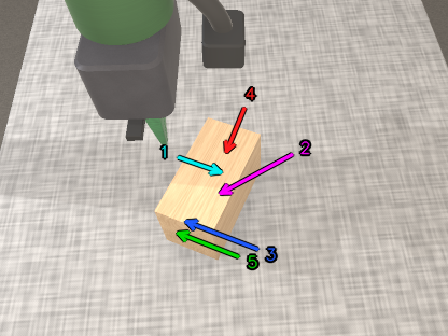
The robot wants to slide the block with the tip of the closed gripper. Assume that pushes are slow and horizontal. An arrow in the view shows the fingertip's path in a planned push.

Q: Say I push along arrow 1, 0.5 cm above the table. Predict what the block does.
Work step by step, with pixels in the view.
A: The push goes from (178, 157) to (220, 172).
In the view, it goes mostly right.
The center of mass is at (212, 188). Projected to the push's height, it's at (215, 200).
The push's line passes above the center of mass.
Pushing right, above the center of mass, turns it clockwise.
Answer: It slides, and turns clockwise by about 25° (seen from above).
